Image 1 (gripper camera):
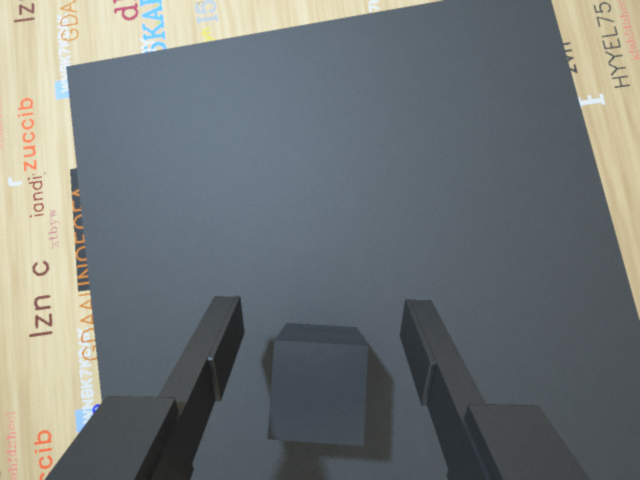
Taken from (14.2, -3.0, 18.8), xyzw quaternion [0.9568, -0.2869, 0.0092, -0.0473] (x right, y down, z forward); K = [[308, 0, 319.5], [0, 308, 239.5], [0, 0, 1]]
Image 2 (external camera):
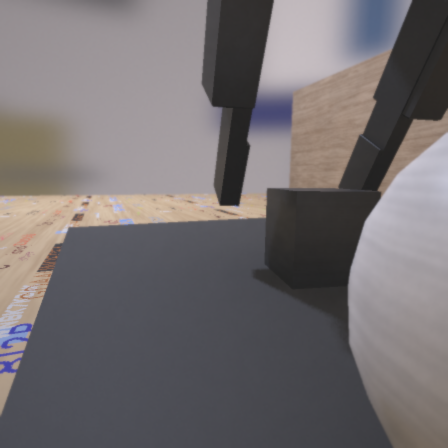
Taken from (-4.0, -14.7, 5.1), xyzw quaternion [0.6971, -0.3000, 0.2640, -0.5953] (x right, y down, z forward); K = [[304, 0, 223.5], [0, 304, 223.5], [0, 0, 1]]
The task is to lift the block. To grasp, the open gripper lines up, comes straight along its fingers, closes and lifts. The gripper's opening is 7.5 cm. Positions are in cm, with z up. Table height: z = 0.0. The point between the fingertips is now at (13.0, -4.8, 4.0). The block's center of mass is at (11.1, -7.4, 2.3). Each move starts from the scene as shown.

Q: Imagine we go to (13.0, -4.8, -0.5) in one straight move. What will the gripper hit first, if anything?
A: The table

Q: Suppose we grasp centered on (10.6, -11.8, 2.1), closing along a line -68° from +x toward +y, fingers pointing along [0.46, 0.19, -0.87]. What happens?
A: A finger hits the block on the way in.

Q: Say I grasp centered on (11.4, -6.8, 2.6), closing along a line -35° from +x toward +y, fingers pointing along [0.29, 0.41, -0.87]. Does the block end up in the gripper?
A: Yes.
